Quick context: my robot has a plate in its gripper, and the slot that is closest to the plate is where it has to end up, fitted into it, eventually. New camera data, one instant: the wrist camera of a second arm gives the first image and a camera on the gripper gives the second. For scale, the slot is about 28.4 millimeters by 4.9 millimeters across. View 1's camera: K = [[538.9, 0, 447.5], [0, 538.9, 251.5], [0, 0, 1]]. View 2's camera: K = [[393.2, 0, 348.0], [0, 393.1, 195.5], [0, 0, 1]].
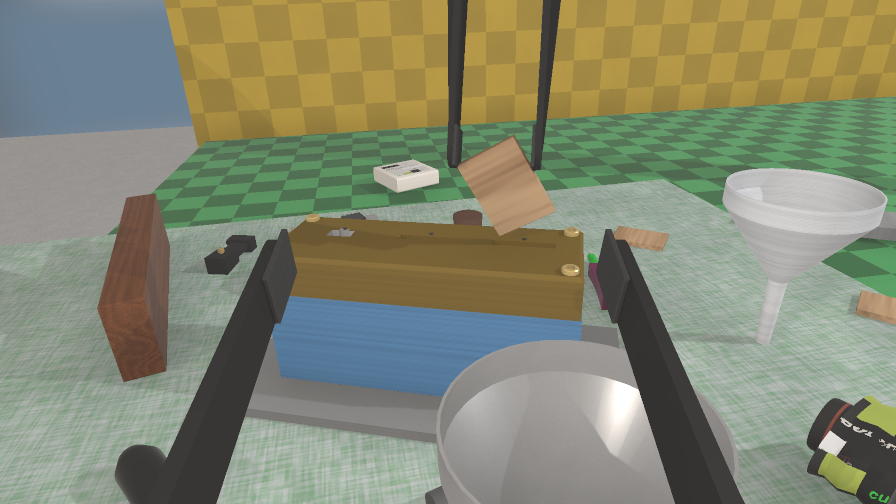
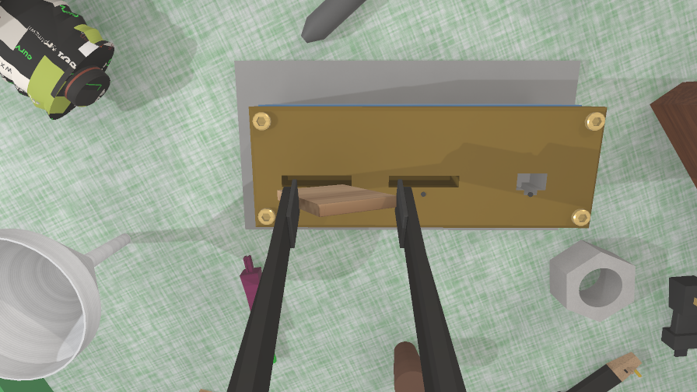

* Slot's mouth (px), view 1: [523, 244]
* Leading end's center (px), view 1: [527, 222]
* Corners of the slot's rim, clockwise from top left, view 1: [492, 240], [555, 243], [555, 248], [490, 244]
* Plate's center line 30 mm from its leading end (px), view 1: [493, 165]
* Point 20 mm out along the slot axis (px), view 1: [524, 201]
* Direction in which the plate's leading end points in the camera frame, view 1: [0.52, 0.78, 0.35]
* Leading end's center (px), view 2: [311, 191]
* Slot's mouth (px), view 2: [316, 181]
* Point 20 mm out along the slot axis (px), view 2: [311, 192]
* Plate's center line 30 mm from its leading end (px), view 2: [348, 202]
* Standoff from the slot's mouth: 9.5 mm
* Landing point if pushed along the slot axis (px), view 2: [313, 186]
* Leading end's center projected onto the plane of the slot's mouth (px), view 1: [526, 242]
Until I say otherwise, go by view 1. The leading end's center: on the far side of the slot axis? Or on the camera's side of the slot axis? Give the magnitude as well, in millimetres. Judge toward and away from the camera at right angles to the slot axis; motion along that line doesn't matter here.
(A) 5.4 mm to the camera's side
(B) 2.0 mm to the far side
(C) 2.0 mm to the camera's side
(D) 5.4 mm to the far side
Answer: B
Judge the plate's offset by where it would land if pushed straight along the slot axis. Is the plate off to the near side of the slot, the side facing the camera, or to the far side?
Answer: far
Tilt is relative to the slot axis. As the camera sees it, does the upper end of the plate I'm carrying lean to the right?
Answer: No
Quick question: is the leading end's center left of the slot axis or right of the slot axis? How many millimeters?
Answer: Right, 1.4 mm
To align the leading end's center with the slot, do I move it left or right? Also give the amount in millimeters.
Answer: Left, 1.4 mm
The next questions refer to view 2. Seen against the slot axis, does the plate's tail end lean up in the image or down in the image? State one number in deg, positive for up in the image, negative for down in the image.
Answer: 5
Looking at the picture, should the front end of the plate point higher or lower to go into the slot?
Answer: higher
